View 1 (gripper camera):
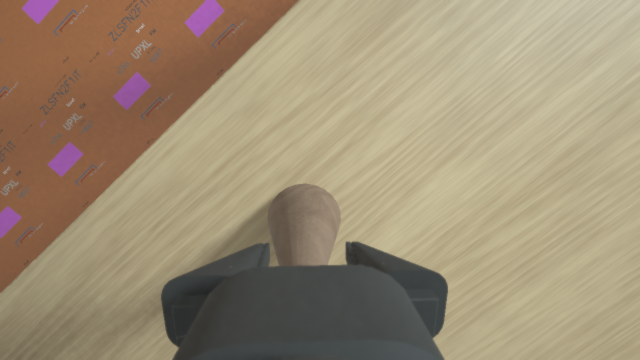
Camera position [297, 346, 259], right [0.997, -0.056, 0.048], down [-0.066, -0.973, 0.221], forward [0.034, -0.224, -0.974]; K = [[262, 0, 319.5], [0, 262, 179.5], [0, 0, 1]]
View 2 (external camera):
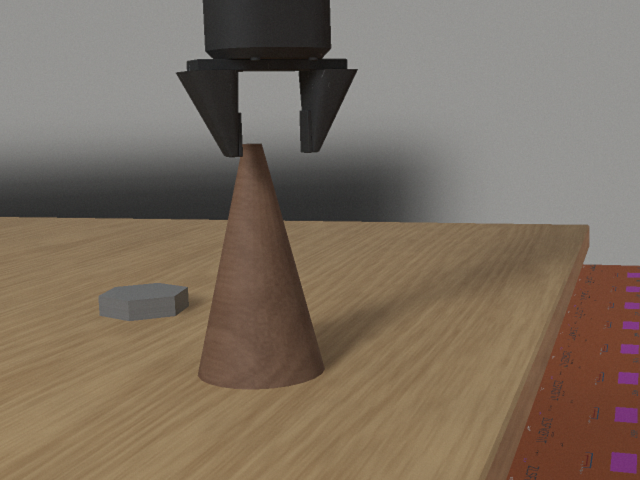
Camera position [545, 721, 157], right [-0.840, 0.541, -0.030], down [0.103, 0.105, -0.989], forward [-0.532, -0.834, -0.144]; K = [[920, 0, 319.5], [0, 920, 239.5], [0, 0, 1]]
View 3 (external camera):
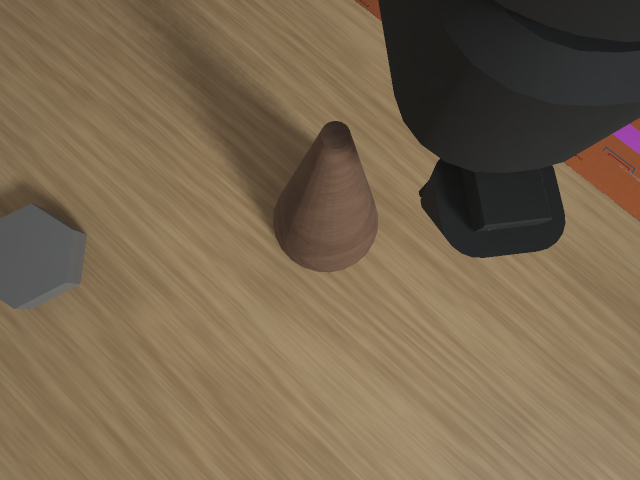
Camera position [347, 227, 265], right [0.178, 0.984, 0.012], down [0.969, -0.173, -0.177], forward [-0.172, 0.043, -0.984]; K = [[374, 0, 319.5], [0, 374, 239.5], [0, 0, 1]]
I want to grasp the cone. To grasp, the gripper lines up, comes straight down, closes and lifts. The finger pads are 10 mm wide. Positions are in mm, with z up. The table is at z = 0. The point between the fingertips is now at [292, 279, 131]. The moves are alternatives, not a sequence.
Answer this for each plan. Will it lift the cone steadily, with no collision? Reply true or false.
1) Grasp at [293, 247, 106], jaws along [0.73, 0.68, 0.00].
true
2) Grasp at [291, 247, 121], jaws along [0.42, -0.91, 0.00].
true
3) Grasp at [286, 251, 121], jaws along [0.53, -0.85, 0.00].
true
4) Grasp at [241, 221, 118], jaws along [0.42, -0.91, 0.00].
false
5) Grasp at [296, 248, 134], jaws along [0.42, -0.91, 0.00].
false
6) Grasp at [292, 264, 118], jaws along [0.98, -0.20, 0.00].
false
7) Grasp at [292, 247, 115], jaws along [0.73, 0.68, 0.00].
true
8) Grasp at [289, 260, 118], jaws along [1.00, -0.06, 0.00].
false
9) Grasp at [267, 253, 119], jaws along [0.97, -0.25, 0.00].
false
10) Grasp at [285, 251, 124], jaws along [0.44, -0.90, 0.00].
true
